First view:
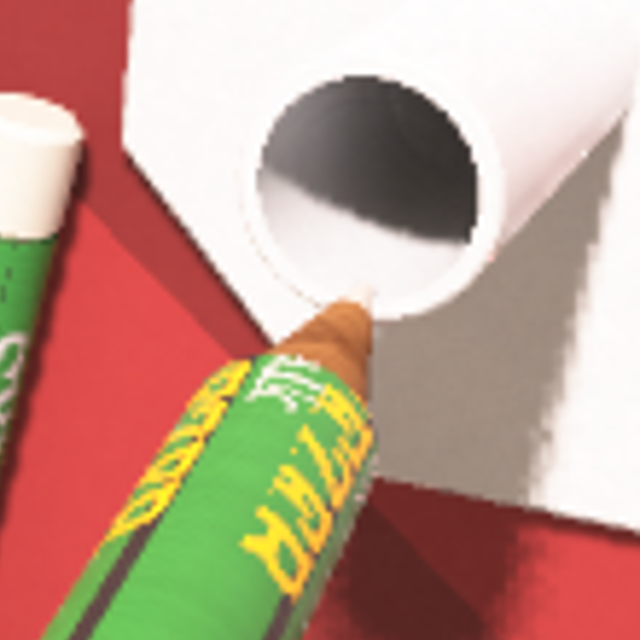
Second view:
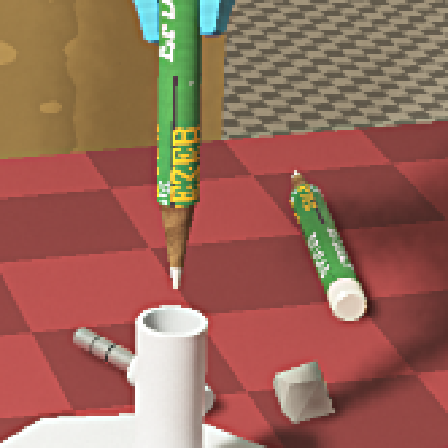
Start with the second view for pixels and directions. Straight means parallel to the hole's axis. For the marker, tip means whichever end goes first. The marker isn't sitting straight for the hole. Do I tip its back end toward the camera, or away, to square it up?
Toward

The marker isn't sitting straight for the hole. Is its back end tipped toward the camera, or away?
Away

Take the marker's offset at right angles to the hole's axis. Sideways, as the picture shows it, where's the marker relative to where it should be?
Too far right

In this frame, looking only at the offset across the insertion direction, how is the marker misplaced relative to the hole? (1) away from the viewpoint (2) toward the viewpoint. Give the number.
1

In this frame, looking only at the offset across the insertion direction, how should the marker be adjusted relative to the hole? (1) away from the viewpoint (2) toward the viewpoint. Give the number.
2
